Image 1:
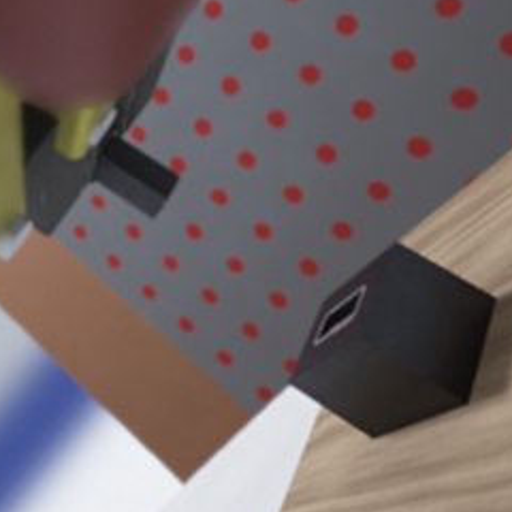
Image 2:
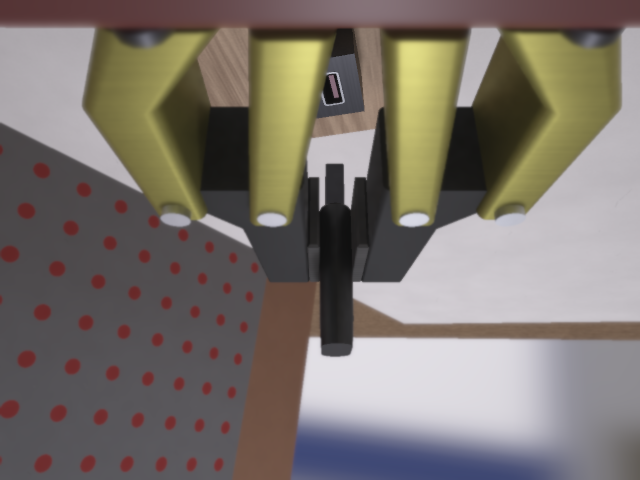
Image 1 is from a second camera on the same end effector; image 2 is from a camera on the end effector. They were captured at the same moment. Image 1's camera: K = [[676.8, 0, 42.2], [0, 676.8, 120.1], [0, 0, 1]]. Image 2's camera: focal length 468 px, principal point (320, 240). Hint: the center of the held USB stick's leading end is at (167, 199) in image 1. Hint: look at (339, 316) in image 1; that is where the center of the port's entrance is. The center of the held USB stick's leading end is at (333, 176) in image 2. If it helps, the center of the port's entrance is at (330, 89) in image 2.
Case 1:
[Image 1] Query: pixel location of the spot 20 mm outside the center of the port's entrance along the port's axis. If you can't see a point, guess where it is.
(220, 244)

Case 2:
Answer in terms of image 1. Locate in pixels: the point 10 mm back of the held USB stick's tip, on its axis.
(114, 164)

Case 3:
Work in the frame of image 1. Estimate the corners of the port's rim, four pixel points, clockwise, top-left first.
(326, 316), (364, 287), (353, 316), (315, 342)

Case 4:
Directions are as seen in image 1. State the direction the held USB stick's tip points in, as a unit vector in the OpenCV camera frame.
[0.81, 0.54, -0.24]

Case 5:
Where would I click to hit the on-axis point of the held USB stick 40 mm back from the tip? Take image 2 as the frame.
(336, 330)

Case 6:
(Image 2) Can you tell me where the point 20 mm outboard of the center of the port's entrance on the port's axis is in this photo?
(334, 148)

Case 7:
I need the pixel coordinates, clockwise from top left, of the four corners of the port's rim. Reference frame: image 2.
(317, 75), (336, 72), (343, 102), (326, 104)

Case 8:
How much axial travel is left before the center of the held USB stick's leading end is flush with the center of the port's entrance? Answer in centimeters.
3.06 cm

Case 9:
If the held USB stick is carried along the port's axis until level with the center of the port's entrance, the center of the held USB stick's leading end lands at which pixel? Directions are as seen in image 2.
(329, 81)

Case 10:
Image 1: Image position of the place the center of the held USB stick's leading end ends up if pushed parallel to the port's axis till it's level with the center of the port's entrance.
(349, 309)

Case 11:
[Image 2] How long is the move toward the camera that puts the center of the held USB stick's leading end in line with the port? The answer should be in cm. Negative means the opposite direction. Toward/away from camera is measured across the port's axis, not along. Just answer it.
-0.33

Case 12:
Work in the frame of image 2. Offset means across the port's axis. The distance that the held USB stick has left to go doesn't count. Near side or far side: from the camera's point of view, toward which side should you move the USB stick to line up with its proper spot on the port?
Far side

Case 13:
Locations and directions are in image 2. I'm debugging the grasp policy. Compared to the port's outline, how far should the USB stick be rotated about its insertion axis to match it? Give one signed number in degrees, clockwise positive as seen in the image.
-11°

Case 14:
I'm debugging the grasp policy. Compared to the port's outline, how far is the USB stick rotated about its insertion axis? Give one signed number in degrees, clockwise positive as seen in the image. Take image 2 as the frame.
11°

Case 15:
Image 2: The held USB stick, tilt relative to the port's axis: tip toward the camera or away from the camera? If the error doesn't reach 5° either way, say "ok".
ok

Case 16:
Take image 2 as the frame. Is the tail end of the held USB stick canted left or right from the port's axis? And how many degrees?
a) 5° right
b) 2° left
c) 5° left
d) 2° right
b

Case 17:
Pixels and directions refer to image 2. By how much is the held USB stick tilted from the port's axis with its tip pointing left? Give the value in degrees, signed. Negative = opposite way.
-2

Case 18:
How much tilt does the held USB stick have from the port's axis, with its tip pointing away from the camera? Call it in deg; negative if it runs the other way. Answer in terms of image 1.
+1
